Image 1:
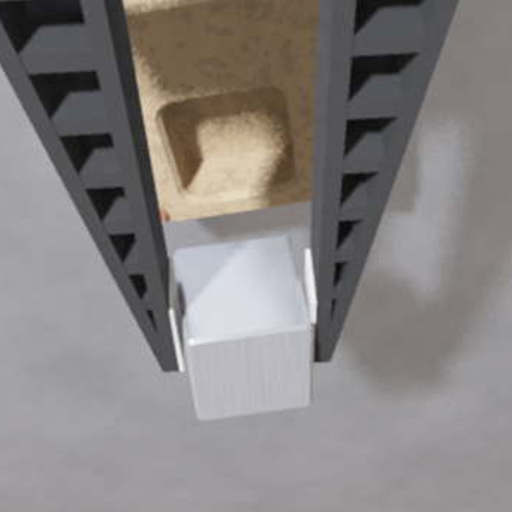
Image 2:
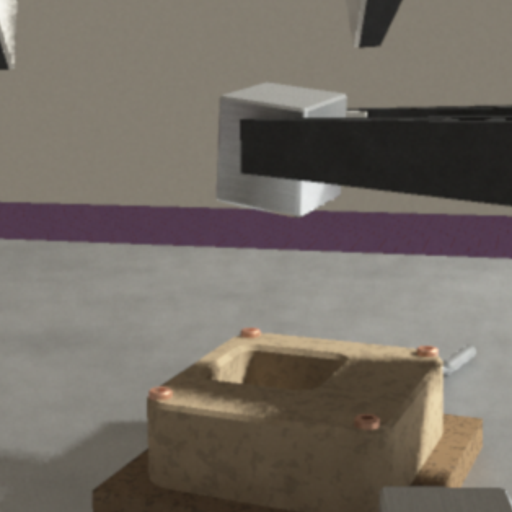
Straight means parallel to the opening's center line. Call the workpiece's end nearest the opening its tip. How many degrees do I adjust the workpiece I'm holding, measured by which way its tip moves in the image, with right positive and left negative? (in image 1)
5°

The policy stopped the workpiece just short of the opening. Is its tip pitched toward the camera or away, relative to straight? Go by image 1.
Its tip is pitched away from the camera.

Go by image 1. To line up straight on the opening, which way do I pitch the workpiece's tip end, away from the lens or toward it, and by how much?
Toward the lens, 7°

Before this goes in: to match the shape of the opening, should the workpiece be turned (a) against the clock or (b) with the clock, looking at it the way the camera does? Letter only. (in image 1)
a

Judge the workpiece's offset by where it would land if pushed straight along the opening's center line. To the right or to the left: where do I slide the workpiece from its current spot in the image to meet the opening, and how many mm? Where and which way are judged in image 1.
To the right, 1.1 mm

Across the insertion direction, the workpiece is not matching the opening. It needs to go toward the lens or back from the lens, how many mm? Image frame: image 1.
Back from the lens, 1.4 mm.

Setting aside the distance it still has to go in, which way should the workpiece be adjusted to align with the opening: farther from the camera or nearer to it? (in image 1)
Farther
